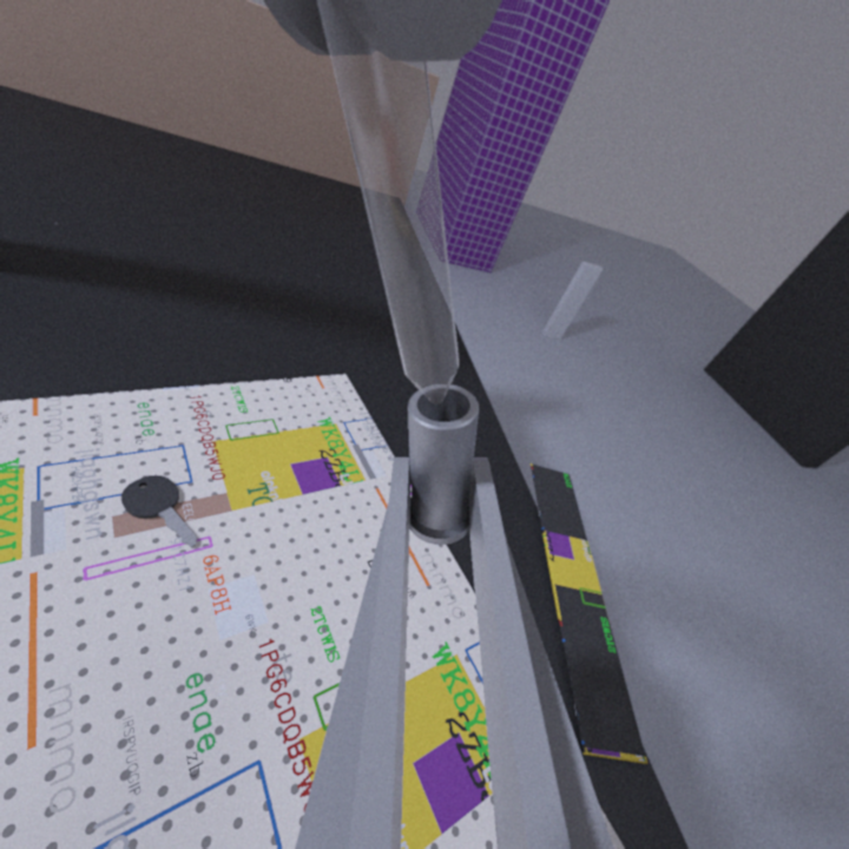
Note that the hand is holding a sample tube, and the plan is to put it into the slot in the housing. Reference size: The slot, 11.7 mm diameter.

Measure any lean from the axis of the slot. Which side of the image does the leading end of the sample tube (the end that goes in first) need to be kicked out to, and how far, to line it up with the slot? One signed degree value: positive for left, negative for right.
8°
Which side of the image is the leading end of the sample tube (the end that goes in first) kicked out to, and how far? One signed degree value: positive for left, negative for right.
-8°
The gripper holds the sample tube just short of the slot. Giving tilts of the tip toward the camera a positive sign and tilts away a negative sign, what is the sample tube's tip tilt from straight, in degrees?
-7°
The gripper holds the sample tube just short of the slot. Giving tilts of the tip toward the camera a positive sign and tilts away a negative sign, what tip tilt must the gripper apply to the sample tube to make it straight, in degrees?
+7°
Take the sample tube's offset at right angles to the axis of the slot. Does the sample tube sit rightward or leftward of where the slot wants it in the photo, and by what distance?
Leftward, 1 mm
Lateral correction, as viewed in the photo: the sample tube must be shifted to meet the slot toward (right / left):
Right
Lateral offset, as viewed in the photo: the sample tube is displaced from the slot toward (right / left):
Left
